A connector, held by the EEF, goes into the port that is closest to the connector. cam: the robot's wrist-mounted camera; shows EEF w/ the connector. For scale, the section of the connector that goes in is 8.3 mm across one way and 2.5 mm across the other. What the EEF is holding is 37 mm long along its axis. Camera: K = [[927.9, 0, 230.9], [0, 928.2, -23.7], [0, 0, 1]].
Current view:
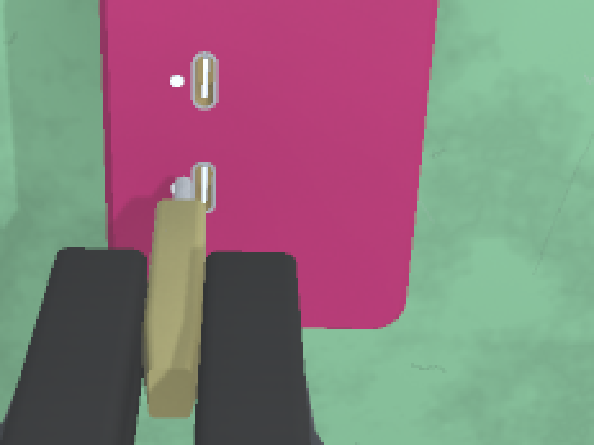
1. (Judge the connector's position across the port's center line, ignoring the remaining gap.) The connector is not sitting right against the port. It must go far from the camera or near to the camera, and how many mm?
Far from the camera, by 1 mm.
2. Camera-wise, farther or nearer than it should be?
Nearer
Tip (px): [183, 199]
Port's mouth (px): [203, 188]
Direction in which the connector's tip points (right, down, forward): [-0.01, -0.37, 0.93]
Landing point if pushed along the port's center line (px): [185, 182]
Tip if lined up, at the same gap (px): [202, 205]
